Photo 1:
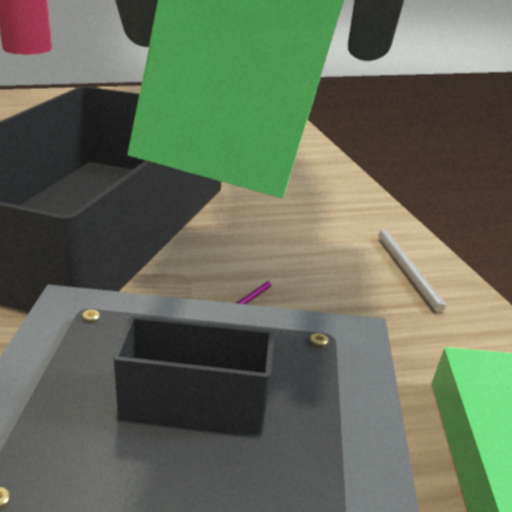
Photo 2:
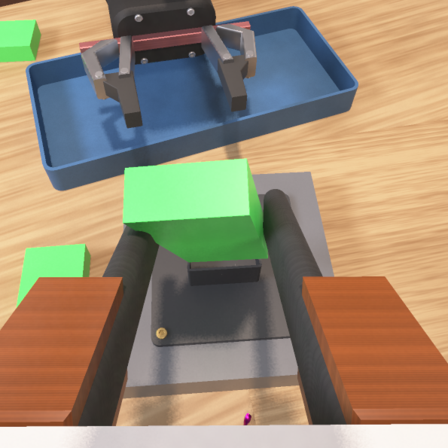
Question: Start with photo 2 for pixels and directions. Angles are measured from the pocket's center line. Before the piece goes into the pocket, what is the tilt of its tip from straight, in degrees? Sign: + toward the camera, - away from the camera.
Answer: -18.1°
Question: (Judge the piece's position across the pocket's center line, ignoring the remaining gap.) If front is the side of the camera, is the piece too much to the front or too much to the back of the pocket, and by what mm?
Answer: Too much to the front, 13.8 mm.
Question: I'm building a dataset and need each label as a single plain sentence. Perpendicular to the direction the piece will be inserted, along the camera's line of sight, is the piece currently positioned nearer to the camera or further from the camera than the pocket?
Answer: It is positioned nearer to the camera.
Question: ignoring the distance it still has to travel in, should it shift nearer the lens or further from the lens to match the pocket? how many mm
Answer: further from the lens, 13.8 mm
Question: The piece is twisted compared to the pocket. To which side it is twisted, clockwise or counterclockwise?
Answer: Clockwise
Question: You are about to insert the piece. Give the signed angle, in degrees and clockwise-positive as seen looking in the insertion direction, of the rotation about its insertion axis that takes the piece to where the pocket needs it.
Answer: -3.6°
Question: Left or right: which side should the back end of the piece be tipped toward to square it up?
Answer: Right
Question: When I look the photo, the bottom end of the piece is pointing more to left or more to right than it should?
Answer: right
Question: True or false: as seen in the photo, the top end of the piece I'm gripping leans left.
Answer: True
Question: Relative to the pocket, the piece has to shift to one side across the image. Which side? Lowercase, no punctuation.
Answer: left
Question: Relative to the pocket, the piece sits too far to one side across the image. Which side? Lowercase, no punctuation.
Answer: right
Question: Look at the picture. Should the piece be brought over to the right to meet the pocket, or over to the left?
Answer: left
